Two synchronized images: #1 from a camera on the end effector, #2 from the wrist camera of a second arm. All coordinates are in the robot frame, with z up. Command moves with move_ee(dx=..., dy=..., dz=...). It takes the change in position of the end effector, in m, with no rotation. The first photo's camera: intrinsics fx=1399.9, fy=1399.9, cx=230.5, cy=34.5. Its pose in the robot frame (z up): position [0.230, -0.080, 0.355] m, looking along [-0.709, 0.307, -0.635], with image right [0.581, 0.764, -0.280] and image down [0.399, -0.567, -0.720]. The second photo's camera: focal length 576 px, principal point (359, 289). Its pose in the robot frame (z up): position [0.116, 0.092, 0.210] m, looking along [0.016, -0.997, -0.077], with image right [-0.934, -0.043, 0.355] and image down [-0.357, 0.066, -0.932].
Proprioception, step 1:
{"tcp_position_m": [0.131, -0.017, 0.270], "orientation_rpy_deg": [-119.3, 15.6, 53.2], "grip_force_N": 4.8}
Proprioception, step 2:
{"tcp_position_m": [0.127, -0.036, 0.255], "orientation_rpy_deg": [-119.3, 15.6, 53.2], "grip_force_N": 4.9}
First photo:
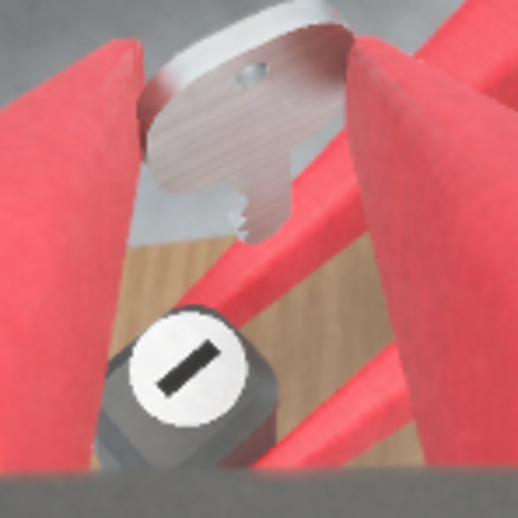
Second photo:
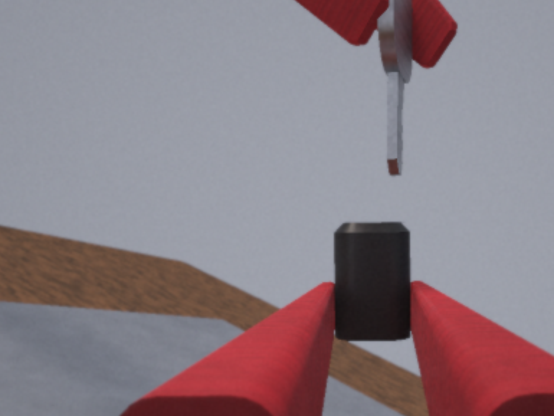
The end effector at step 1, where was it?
[0.131, -0.017, 0.270]
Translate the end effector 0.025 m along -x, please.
move_ee(dx=-0.025, dy=0.000, dz=0.000)
